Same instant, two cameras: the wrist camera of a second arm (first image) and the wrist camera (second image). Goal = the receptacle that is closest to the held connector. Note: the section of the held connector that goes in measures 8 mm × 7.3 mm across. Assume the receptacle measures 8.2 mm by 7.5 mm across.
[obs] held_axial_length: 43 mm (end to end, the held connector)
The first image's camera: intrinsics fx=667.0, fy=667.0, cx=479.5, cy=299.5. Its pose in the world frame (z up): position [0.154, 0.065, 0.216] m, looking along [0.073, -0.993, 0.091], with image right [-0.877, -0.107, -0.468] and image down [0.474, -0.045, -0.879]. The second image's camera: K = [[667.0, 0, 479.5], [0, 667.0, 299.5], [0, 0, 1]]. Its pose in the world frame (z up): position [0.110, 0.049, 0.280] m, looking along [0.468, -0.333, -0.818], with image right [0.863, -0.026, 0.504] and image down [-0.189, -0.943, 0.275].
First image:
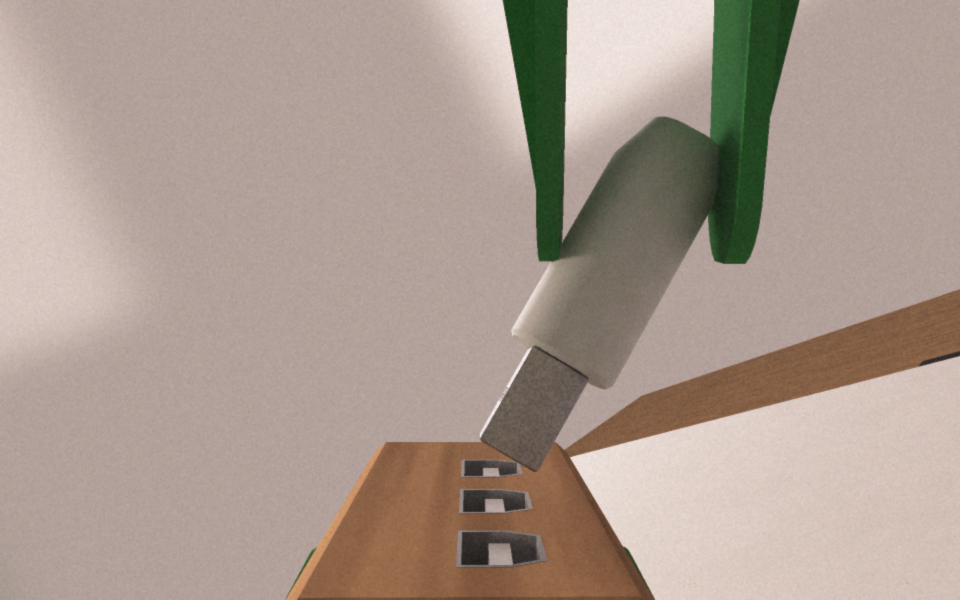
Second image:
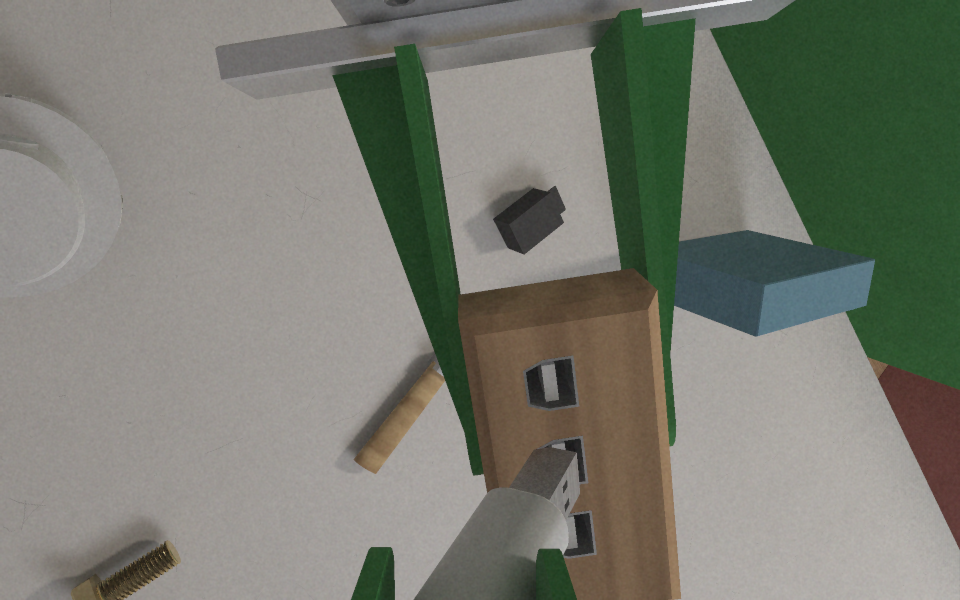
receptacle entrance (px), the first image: (495, 500)
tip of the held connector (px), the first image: (506, 453)
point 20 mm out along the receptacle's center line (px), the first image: (495, 332)
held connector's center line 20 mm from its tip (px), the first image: (592, 303)
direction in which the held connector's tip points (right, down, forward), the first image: [-0.50, 0.86, -0.11]
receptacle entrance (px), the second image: (561, 463)
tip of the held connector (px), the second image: (557, 467)
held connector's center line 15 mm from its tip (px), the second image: (518, 532)
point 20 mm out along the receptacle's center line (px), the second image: (581, 535)
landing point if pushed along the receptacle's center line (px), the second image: (551, 447)
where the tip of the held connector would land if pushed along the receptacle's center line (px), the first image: (506, 509)

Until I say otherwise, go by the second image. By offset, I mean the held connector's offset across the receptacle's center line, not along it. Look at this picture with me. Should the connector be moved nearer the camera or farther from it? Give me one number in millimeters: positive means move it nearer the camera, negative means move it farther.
-3.3 mm

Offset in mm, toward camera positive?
3.3 mm

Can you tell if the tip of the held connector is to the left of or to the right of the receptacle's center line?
left

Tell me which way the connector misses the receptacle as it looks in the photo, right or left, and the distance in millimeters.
Left, 0.8 millimeters

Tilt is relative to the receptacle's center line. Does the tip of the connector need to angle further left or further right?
Further left

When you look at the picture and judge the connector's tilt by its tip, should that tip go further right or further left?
The tip should go further left.

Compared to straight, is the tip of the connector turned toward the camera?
Yes

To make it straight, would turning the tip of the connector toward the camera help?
No
